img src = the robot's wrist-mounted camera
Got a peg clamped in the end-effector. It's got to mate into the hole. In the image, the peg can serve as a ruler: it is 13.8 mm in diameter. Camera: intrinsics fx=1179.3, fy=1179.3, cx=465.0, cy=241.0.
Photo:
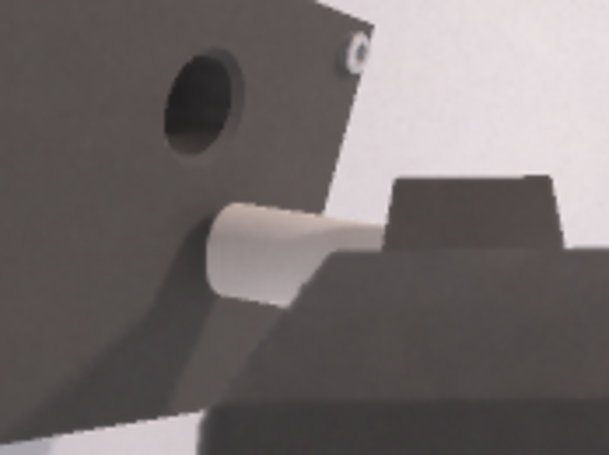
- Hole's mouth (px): (206, 108)
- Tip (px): (231, 249)
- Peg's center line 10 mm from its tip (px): (291, 259)
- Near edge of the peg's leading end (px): (207, 243)
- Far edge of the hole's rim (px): (234, 120)
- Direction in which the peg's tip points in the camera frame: [-0.93, -0.14, 0.33]
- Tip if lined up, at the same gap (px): (226, 114)

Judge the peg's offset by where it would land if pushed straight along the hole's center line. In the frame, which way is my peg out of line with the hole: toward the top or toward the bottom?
bottom

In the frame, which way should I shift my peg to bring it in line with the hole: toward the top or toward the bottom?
top

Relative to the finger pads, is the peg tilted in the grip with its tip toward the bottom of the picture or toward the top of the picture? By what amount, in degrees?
0 deg

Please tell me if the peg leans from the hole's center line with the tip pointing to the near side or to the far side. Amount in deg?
Near side, 3 deg

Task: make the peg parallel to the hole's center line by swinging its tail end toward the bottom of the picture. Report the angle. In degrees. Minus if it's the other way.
9

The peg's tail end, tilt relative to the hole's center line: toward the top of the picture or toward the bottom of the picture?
Up

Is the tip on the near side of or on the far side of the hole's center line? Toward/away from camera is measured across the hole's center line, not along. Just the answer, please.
Far side

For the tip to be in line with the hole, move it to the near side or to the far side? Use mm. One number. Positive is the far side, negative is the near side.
-11.9
